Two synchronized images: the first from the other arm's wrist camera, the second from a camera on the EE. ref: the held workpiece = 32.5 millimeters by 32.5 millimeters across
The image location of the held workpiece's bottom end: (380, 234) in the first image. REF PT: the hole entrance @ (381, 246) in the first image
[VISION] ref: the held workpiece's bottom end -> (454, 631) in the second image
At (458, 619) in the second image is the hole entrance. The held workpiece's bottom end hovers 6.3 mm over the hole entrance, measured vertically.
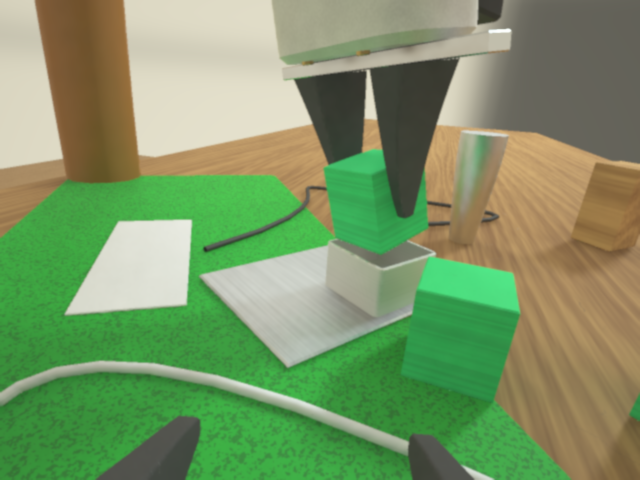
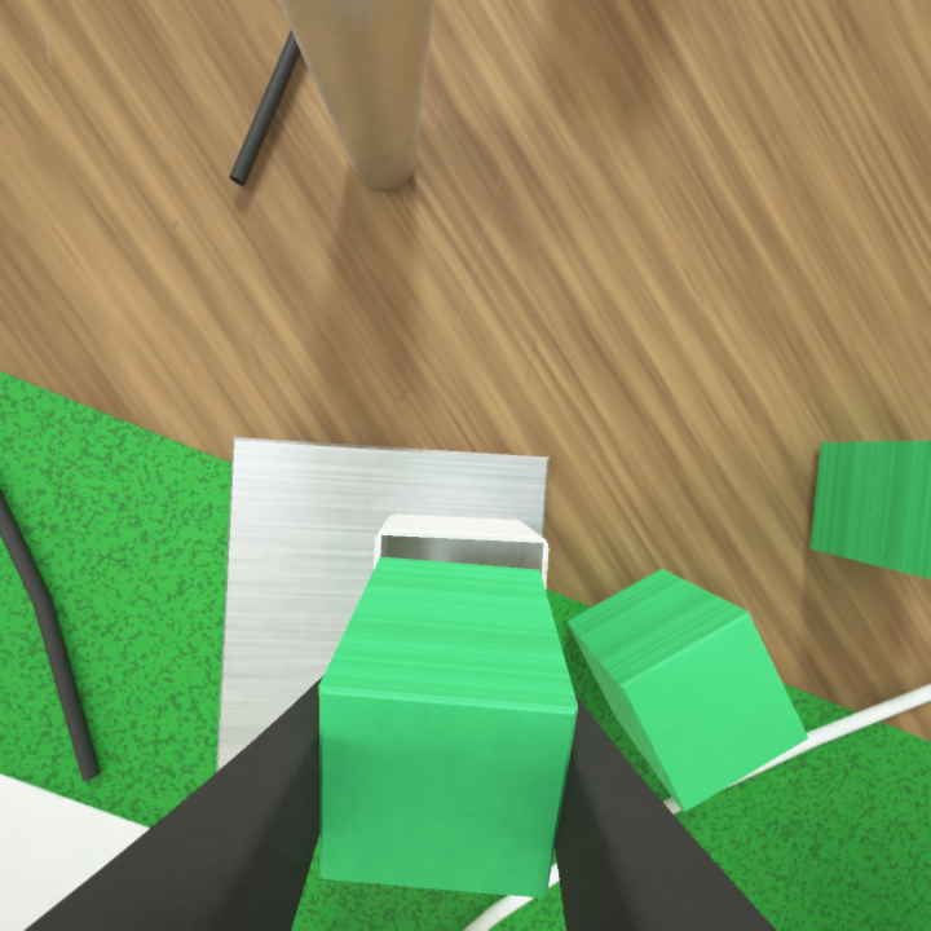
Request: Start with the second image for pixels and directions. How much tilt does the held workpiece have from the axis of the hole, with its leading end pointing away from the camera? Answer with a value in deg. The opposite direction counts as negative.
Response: -11
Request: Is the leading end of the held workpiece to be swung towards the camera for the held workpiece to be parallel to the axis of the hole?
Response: No
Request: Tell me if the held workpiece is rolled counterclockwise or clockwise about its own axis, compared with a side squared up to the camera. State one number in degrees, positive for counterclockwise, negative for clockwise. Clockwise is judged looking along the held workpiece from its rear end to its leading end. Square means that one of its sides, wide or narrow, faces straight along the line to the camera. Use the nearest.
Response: 0
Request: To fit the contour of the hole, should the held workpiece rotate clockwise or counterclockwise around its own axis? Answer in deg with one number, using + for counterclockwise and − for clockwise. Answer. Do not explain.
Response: 0
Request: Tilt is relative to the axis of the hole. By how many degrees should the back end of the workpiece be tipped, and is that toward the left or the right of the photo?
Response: 8°, toward the right.
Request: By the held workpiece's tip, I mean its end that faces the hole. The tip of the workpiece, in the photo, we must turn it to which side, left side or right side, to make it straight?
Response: left
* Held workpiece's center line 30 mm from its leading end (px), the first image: (374, 175)
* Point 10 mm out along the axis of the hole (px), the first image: (384, 228)
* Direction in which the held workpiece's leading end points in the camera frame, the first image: [0.17, 0.89, 0.43]
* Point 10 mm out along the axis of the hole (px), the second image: (462, 637)
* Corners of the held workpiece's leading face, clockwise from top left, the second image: (383, 558), (536, 570), (519, 699), (379, 687)
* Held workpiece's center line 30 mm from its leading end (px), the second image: (444, 753)
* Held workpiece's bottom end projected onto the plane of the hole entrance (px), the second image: (452, 620)
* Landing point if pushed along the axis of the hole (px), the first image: (379, 246)
